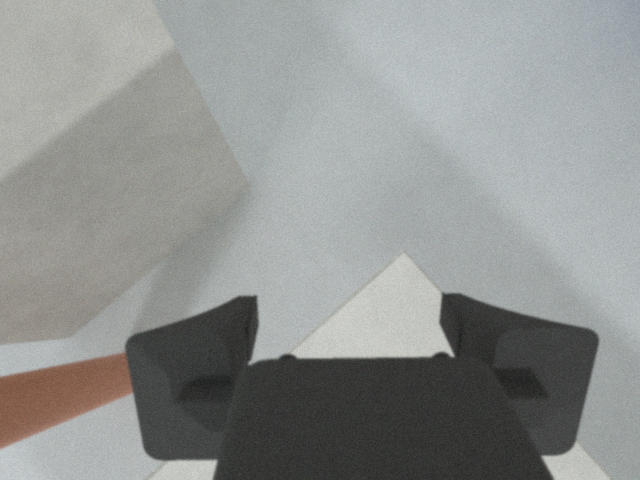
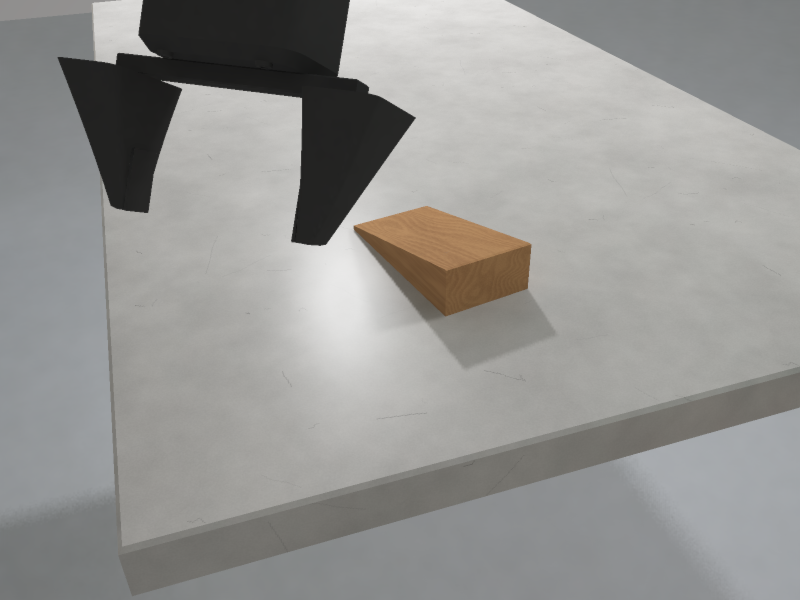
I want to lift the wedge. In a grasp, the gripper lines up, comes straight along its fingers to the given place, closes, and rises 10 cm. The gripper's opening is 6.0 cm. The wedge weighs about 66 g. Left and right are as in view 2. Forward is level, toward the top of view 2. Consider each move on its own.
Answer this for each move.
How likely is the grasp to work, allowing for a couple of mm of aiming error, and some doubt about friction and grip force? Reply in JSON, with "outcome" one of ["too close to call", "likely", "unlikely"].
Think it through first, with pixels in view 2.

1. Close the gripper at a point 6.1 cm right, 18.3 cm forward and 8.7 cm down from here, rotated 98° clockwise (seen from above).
Open fingertips: (380, 229) and (430, 186)
Their height above the table: 4.5 cm
Way in: clear.
Between the pads: nothing. They close 3.0 cm short of it.
Answer: {"outcome": "unlikely"}

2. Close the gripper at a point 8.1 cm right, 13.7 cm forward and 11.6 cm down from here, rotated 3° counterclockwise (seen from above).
Open fingertips: (392, 284) and (498, 302)
Their height above the table: 1.6 cm
Way in: clear.
The fingers overlap it by 1.9 cm from their tips.
They meet a corner or a slope.
That's too steep for friction to hold.
Answer: {"outcome": "unlikely"}
